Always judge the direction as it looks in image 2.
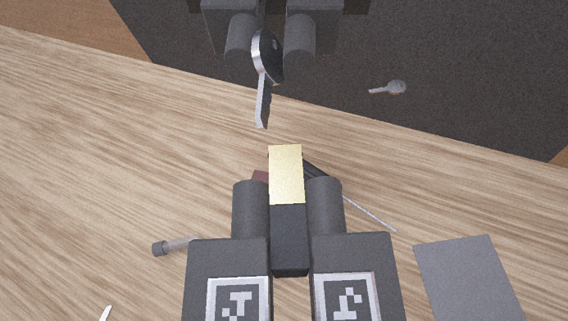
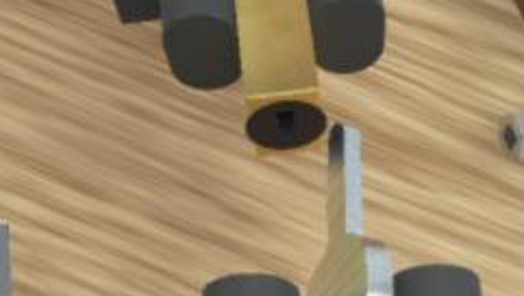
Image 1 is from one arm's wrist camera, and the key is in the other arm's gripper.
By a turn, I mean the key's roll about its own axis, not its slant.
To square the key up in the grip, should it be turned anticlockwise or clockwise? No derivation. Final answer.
anticlockwise
